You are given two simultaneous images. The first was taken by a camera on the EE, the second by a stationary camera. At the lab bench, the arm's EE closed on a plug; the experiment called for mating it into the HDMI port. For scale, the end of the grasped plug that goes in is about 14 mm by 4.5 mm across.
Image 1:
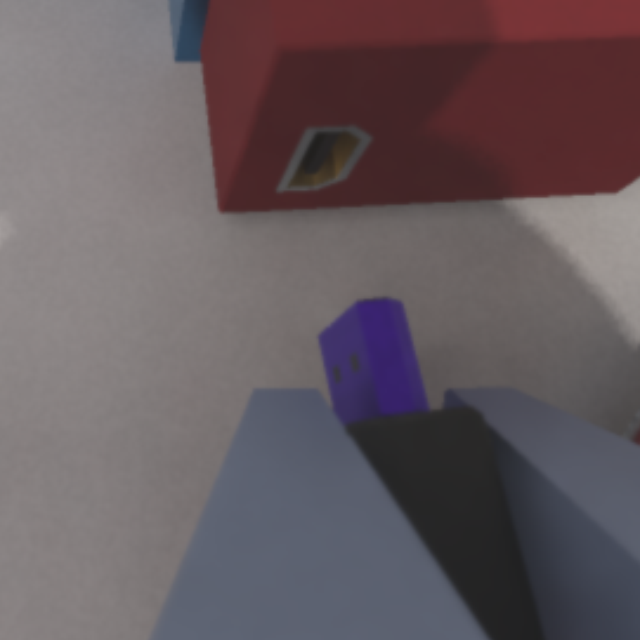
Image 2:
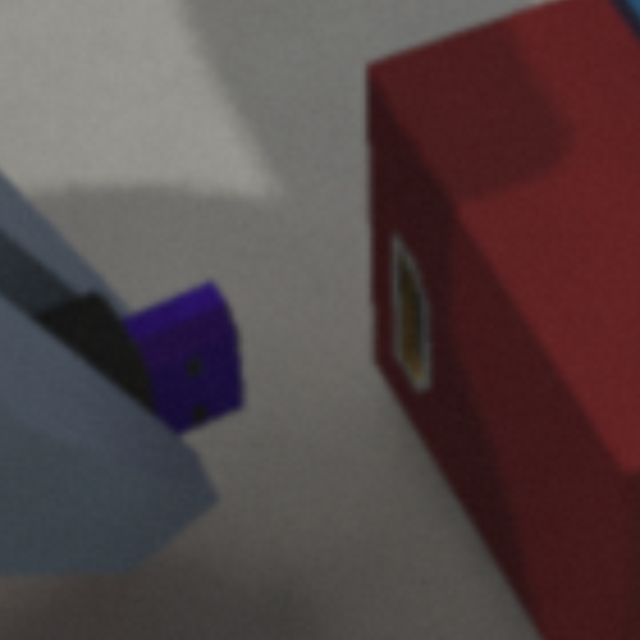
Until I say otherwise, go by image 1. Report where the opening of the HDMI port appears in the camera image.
[324, 160]
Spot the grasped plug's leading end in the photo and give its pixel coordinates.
[359, 315]
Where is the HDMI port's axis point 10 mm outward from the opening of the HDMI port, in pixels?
[341, 258]
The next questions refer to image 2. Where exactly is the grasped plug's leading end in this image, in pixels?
[231, 351]
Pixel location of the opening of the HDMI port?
[411, 321]
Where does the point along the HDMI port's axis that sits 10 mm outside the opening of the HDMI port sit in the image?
[303, 361]
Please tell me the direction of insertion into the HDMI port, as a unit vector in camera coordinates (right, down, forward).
[0.89, -0.33, 0.32]
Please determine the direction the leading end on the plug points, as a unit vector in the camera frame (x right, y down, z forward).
[0.86, -0.38, 0.34]
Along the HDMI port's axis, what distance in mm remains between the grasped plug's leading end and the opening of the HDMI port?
16 mm
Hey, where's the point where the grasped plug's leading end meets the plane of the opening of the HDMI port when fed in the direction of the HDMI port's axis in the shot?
[409, 286]
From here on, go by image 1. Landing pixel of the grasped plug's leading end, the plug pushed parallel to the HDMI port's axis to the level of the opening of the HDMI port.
[329, 144]
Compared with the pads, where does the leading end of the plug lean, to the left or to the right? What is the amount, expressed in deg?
6° left
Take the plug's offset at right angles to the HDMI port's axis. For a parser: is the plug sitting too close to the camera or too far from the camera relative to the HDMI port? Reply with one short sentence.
It is too close to the camera.
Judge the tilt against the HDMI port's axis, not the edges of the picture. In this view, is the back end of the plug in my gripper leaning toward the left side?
No
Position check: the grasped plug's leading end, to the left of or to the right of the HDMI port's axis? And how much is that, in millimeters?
1 mm right
